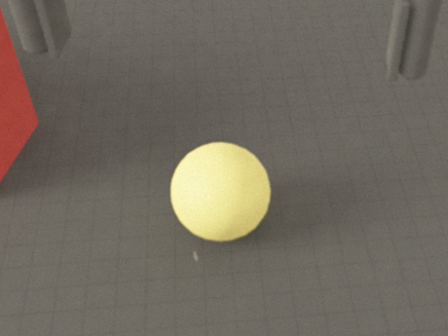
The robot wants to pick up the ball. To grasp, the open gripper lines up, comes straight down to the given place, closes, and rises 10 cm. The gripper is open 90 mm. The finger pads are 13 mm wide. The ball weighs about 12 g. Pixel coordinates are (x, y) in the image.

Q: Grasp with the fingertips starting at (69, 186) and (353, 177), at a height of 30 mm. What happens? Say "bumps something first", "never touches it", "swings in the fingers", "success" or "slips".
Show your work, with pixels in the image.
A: Way in: clear.
The fingers overlap it by 3 mm from their tips.
They meet a corner or a slope.
That's too steep for friction to hold.
Answer: slips
